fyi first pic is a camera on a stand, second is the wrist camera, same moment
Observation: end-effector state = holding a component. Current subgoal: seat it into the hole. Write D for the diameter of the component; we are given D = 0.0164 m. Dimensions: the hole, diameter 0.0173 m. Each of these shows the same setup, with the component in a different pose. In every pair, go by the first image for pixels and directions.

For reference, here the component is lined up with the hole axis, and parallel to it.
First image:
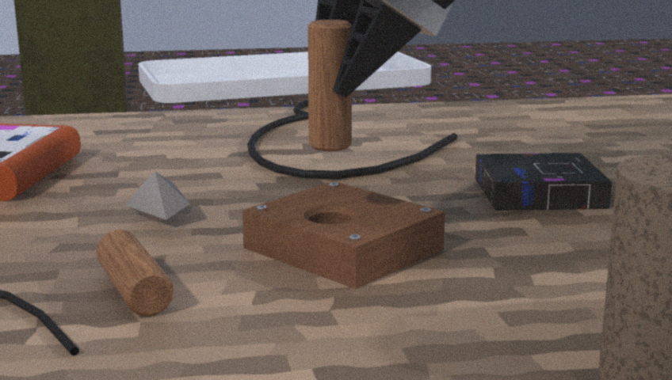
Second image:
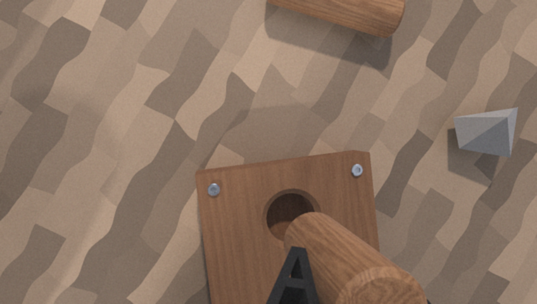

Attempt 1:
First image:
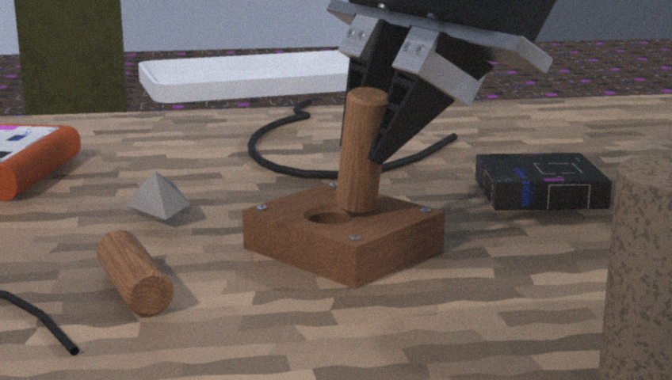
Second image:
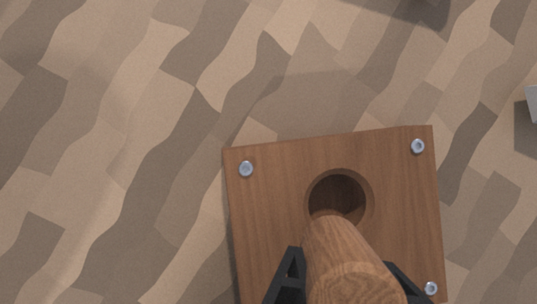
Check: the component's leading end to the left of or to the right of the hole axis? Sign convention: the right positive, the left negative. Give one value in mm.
10
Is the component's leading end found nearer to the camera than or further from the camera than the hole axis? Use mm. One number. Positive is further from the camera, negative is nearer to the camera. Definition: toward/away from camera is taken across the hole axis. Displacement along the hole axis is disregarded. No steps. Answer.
4
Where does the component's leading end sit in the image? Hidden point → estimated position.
[355, 205]
